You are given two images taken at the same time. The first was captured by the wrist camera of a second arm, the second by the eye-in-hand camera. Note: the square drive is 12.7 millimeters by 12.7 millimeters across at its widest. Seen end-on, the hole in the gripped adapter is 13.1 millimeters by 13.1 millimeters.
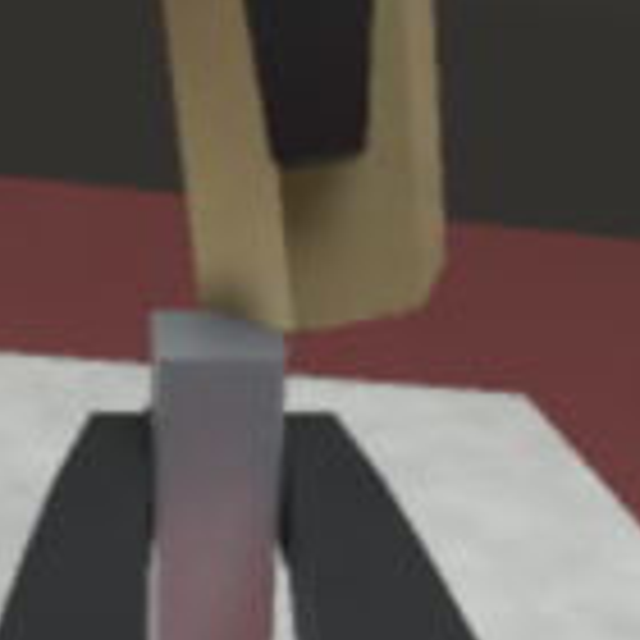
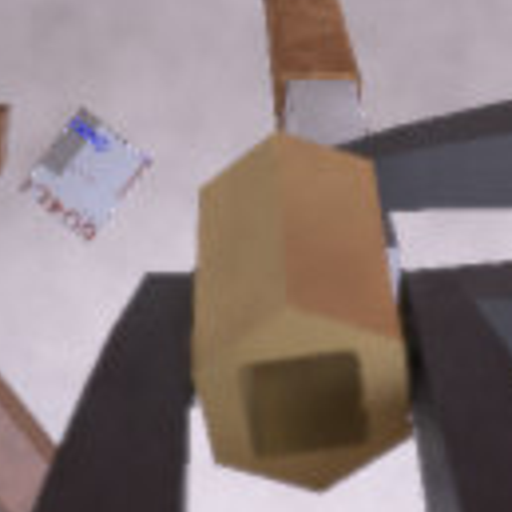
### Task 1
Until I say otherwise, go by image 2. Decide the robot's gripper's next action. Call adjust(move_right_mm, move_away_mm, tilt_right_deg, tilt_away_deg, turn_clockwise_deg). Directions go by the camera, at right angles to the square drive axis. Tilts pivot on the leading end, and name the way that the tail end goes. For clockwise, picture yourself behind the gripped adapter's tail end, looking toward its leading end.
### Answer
adjust(6.4, 12.6, 2, -8, 10)
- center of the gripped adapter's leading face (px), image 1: (324, 285)
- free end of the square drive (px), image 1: (216, 332)
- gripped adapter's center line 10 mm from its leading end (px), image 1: (316, 190)
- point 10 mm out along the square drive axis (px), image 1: (219, 234)
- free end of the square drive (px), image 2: (352, 290)
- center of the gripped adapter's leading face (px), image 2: (292, 217)
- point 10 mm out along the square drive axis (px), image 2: (358, 324)
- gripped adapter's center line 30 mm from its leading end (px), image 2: (301, 352)
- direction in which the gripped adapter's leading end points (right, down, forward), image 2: [-0.01, -0.60, 0.80]
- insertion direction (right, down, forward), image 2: [-0.01, -0.49, 0.87]
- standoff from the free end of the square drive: 1.8 mm
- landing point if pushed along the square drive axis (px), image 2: (291, 212)
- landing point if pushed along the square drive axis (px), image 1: (323, 302)
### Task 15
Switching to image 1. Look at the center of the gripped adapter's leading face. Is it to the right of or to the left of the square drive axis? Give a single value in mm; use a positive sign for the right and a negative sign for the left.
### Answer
10.4
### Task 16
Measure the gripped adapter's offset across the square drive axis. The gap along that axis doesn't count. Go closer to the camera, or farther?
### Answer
Closer.
